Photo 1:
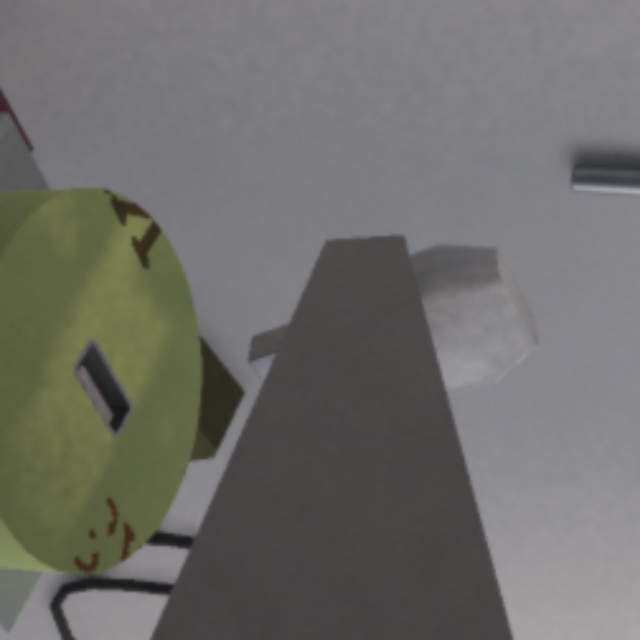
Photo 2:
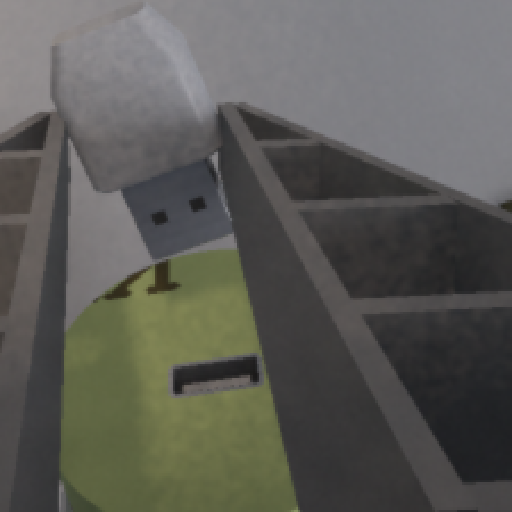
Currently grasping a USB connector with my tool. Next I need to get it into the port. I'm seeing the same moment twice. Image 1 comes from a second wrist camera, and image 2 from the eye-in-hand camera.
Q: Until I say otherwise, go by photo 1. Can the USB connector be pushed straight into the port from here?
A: No. Tilt the USB connector's rear end 18° down in the image, pivoting on its leading end. Move the USB connector 1.6 mm down in the image and 3.1 mm towards the camera. Then guide it straight in.
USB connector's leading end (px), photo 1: [273, 380]
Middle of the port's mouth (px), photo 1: [104, 389]
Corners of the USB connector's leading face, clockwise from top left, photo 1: [250, 335], [298, 398], [295, 423], [246, 361]
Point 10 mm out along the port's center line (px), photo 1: [171, 391]
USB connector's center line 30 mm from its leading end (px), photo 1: [498, 303]
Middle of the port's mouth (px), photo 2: [215, 375]
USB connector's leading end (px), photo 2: [195, 239]
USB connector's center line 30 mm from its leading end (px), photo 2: [105, 39]
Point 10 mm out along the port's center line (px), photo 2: [203, 326]
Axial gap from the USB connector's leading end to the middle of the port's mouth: 22.6 mm
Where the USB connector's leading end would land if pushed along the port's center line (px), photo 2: [222, 355]
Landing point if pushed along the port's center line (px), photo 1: [118, 377]
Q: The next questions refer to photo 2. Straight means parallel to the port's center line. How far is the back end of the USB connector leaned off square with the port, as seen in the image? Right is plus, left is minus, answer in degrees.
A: -10°
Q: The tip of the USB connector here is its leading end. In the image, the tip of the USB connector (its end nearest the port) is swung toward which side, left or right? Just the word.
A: right
